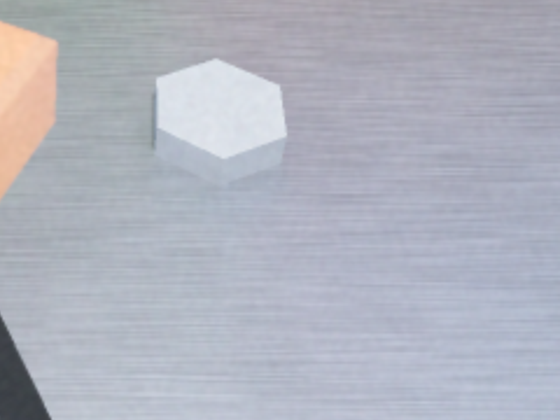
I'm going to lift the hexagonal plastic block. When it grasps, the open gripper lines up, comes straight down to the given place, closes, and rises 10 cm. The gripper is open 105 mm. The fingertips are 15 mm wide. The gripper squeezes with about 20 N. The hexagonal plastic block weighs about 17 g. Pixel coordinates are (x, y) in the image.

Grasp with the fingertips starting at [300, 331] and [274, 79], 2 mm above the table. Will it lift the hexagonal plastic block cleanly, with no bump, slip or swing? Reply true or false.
false
